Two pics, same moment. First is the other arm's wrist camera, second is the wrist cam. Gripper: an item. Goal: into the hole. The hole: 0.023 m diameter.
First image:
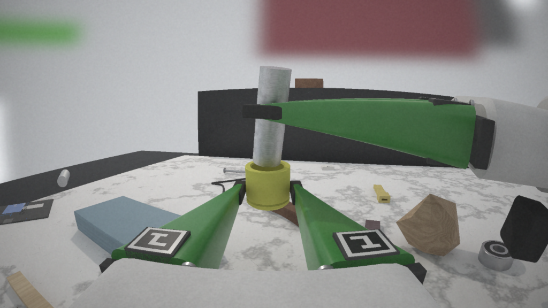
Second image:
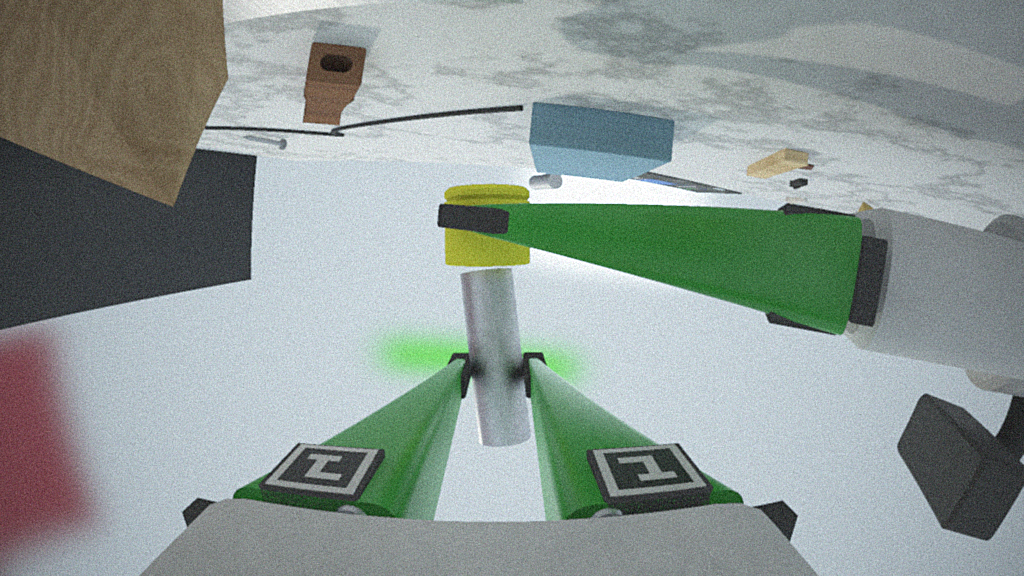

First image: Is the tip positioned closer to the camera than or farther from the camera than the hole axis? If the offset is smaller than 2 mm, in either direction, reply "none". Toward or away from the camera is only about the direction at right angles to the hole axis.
none
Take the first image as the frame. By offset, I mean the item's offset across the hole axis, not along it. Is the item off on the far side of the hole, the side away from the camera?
Yes
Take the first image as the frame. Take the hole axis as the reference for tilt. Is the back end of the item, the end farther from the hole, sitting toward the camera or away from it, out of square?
Toward the camera
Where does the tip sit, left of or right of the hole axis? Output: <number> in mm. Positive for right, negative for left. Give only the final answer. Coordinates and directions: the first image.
-0.7
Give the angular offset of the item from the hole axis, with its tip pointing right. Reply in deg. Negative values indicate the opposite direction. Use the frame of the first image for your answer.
-5.3
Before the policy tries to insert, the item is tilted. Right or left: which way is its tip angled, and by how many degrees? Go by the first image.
Left, 5.3 degrees
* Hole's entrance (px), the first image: [267, 165]
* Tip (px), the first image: [266, 160]
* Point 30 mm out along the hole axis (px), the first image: [267, 122]
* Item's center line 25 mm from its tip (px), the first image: [270, 126]
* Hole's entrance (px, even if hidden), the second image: [487, 263]
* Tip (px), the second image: [486, 271]
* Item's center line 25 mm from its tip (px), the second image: [493, 338]
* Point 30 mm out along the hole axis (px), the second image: [489, 343]
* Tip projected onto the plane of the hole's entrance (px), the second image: [486, 263]
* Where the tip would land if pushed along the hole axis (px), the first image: [266, 164]
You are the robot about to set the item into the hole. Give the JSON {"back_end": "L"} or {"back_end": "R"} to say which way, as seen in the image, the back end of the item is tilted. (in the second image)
{"back_end": "R"}
